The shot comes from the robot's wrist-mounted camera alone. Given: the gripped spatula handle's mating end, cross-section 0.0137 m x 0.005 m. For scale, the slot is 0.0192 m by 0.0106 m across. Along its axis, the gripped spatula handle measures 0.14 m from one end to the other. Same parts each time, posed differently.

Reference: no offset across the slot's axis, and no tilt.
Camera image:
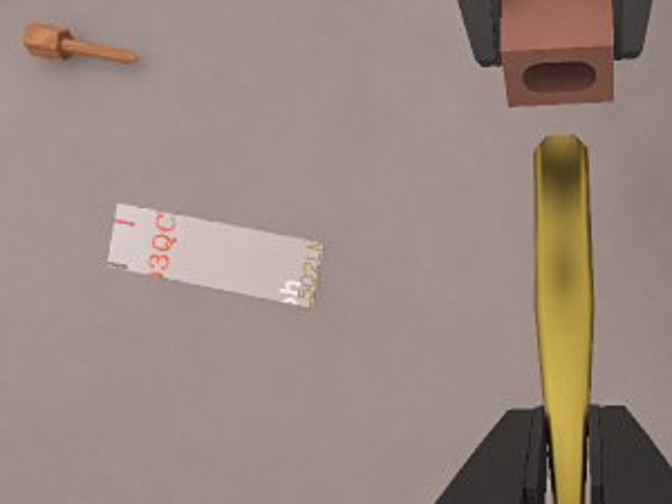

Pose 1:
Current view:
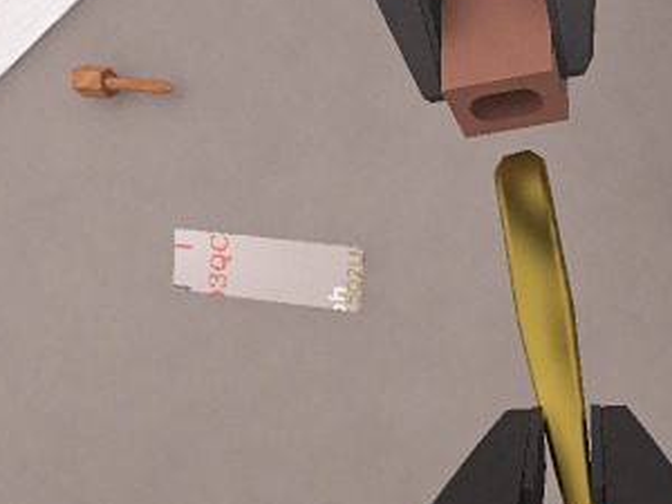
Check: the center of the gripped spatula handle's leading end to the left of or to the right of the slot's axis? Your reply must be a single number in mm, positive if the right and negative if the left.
2.5

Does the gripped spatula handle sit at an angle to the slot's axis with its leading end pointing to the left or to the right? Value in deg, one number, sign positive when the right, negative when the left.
-6.4

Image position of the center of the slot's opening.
(506, 105)

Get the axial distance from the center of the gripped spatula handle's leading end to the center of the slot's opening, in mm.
12.0

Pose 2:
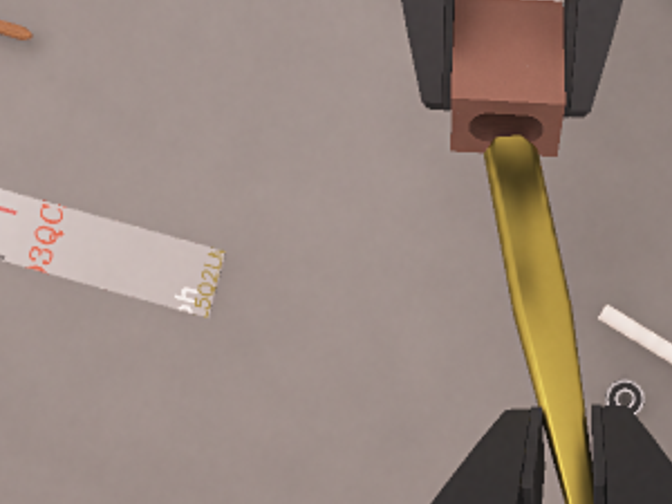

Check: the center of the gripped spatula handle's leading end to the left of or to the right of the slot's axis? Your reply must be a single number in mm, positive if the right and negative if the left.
0.6

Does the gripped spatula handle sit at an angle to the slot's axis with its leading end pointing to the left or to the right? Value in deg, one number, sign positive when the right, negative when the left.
-9.4

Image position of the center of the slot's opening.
(506, 128)

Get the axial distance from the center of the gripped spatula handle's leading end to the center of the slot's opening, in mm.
8.4

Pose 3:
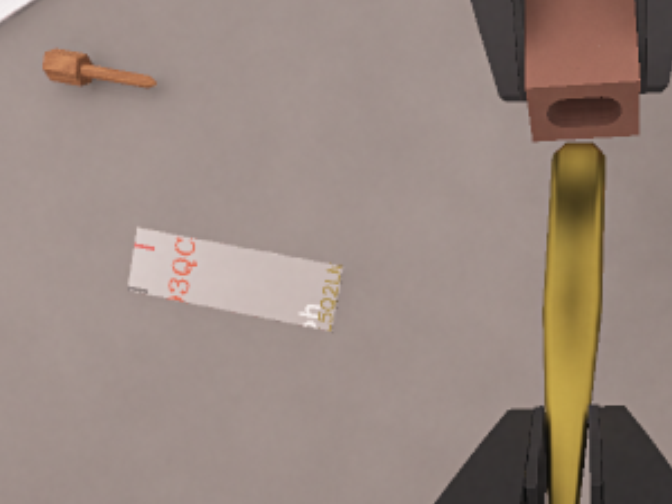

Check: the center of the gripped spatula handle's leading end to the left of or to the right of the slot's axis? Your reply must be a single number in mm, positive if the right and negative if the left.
-1.5

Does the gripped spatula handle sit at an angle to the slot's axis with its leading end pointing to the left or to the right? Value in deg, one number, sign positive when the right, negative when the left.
3.4

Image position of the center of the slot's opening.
(584, 112)

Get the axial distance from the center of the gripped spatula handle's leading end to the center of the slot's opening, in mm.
10.5

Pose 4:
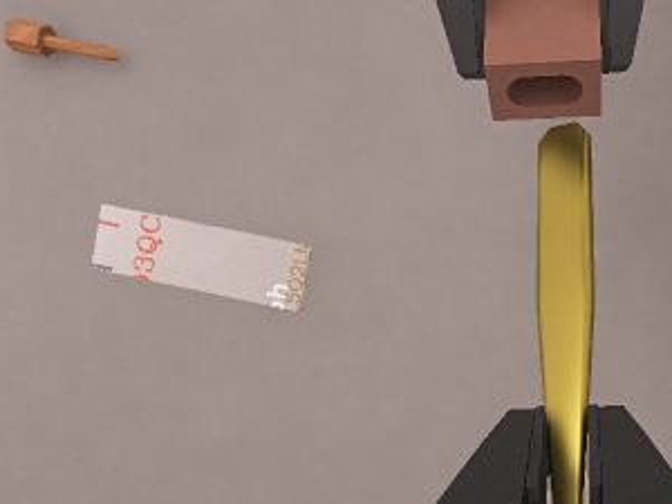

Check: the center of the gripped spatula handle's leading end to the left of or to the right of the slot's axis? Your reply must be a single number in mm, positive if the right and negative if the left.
4.7

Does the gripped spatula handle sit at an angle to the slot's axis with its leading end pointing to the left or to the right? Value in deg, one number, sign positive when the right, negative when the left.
0.5

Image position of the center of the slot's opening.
(544, 91)

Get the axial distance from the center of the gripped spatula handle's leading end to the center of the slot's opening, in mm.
11.3

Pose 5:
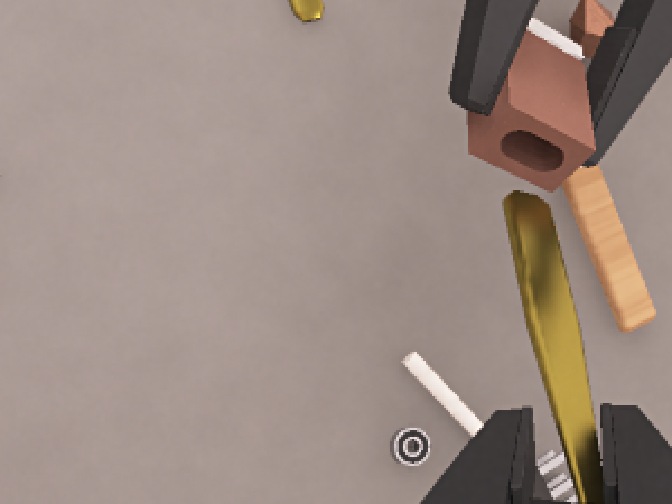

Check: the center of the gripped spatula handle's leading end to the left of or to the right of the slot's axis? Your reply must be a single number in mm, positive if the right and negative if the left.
-3.1

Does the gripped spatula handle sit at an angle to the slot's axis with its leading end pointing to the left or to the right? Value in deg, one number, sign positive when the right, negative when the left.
-5.2

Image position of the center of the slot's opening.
(532, 151)

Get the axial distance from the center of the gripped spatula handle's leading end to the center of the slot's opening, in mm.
13.0

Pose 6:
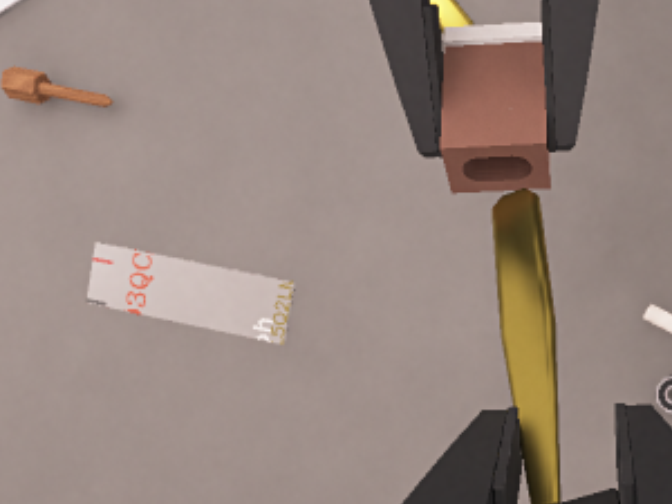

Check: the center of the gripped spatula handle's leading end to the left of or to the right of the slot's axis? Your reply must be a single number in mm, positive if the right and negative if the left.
4.8

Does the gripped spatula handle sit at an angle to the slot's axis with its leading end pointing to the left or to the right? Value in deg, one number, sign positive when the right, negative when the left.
-3.5

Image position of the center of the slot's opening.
(497, 169)

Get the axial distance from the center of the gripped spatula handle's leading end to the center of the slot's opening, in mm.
11.0

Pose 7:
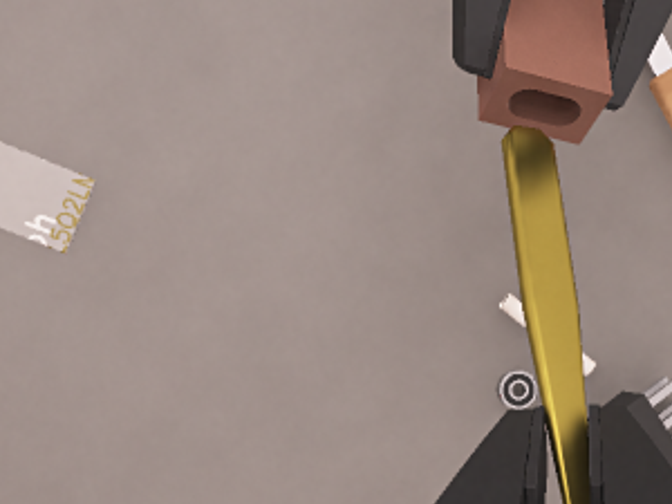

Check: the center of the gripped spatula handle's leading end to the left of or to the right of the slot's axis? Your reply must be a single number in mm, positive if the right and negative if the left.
-5.0

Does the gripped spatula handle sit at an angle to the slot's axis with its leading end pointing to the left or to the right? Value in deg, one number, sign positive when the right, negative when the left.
-3.8

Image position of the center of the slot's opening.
(544, 108)

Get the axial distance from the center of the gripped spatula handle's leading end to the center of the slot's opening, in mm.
9.0
